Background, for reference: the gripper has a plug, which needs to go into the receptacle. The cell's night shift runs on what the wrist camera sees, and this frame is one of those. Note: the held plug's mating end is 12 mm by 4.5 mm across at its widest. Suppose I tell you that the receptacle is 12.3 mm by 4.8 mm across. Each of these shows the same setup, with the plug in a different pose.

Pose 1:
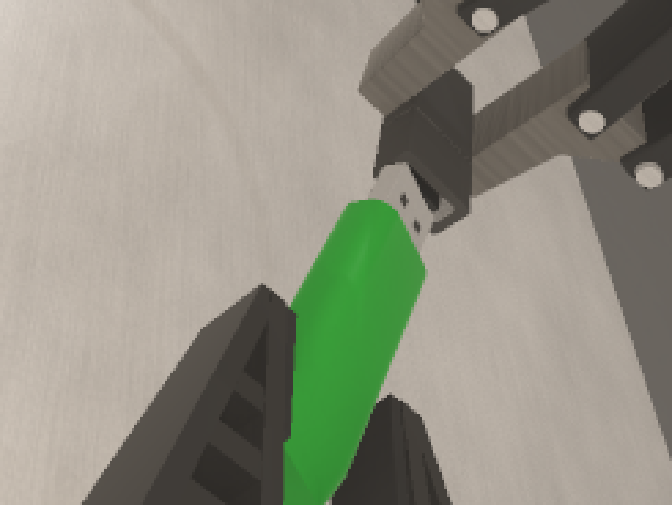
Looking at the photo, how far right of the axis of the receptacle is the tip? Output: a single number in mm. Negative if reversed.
-2.1

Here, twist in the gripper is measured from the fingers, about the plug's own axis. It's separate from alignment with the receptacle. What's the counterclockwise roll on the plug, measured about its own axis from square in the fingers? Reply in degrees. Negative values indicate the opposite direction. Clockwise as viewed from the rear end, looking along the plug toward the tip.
-15

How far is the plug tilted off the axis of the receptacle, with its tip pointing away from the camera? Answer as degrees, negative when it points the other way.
-4

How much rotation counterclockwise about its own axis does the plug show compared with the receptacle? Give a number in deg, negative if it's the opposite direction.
-18

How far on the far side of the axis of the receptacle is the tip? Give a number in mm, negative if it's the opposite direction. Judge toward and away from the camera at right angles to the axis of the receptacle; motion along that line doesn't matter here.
-2.0

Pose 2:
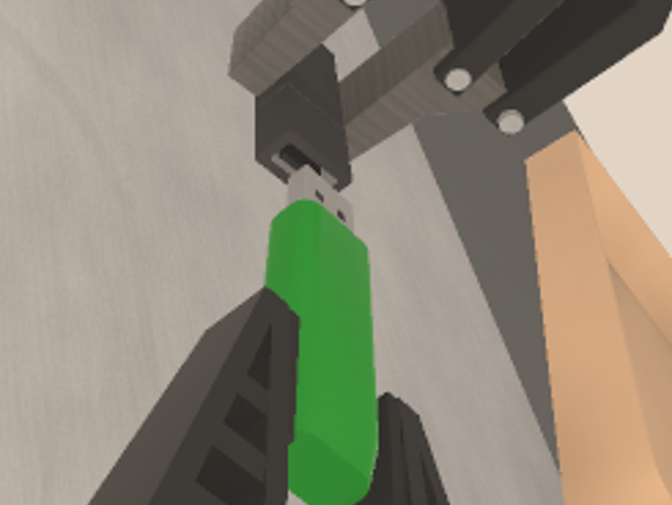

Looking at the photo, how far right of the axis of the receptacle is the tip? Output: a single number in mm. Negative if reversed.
2.5

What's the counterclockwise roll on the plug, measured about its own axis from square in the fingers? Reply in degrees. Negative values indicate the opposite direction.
0

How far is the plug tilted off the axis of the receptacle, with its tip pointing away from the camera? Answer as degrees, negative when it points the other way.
5

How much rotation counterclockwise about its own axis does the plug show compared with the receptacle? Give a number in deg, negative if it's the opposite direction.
0

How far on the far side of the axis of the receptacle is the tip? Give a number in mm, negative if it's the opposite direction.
3.2

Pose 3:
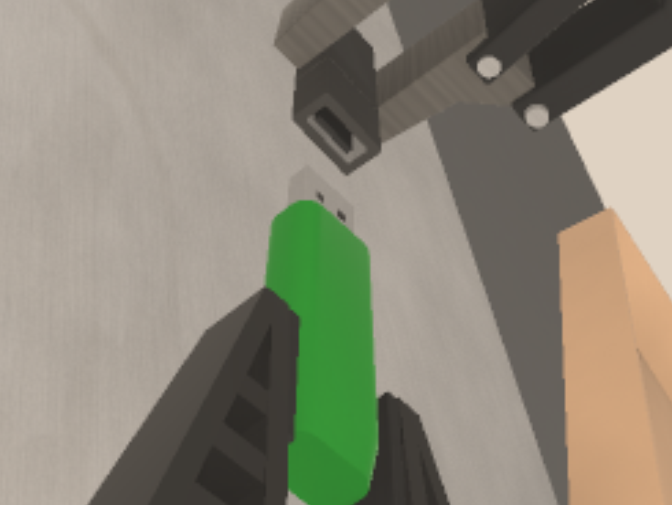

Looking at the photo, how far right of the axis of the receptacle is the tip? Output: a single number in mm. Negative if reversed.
-2.6

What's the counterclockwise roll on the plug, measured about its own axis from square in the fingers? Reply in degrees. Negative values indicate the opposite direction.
0

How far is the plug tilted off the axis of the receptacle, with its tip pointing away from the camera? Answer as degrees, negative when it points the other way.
0

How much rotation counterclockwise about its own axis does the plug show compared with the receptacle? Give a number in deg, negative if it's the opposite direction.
3

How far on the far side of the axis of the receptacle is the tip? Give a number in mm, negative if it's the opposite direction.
3.8
